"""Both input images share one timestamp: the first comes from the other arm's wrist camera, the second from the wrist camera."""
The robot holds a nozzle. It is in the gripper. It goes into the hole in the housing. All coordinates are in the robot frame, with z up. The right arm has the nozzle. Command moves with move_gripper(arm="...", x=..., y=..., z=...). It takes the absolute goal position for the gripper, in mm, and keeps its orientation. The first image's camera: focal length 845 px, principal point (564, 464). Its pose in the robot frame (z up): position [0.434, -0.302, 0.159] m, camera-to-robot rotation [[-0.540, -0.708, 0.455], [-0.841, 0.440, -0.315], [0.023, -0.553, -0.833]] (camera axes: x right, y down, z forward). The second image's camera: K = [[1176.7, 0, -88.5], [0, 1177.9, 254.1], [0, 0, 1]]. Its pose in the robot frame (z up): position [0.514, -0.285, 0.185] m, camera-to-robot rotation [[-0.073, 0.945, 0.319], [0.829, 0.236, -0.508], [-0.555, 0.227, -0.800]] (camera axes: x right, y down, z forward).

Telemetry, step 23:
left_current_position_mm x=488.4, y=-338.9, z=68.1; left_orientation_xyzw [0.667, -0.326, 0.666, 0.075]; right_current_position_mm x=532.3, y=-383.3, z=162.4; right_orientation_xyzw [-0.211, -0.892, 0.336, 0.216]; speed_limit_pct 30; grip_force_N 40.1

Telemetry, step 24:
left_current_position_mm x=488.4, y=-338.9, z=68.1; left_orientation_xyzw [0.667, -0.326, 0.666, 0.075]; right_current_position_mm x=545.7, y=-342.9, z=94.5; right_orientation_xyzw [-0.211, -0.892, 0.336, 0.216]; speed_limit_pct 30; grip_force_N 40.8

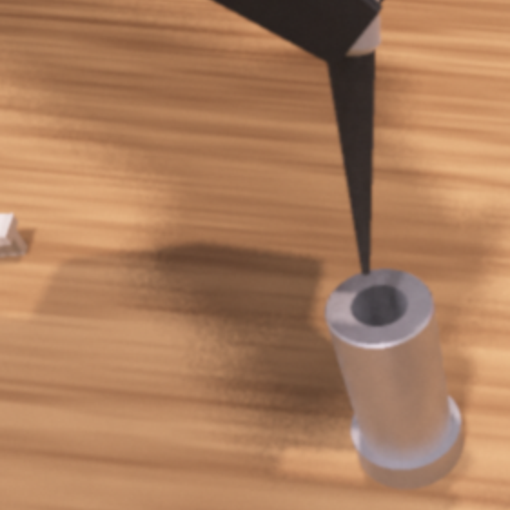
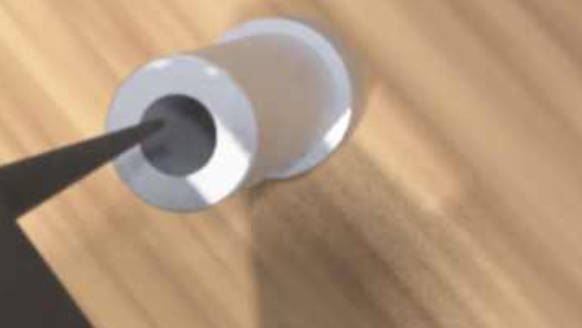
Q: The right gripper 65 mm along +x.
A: move_gripper(arm="right", x=610.7, y=-342.9, z=94.5)
